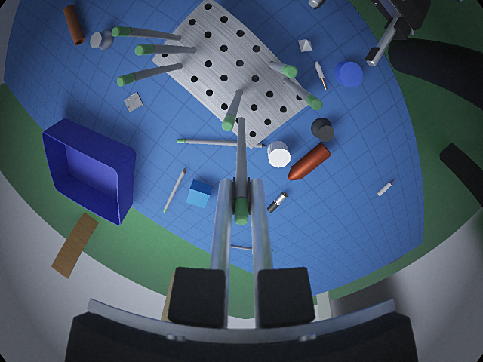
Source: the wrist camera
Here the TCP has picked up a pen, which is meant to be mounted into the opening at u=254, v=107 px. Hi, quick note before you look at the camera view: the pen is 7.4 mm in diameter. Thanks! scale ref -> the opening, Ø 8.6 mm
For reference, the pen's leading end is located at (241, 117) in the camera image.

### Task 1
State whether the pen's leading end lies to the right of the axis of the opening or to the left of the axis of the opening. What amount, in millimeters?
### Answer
left, 13.7 mm
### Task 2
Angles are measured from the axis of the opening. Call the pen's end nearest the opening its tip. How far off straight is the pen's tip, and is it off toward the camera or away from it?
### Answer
2°, toward the camera
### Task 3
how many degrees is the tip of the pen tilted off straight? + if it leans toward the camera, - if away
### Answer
+2°
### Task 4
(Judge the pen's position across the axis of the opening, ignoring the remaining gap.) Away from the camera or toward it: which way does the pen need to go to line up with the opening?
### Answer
toward
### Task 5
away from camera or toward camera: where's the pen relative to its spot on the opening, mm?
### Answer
away from camera, 9.1 mm
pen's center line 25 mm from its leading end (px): (241, 125)
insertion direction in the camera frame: [0.05, -0.61, 0.79]
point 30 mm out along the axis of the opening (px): (254, 114)
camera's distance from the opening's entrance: 22.7 cm
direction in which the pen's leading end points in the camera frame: [0.00, -0.64, 0.76]
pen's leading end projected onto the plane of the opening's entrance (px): (242, 113)
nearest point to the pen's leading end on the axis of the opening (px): (254, 110)
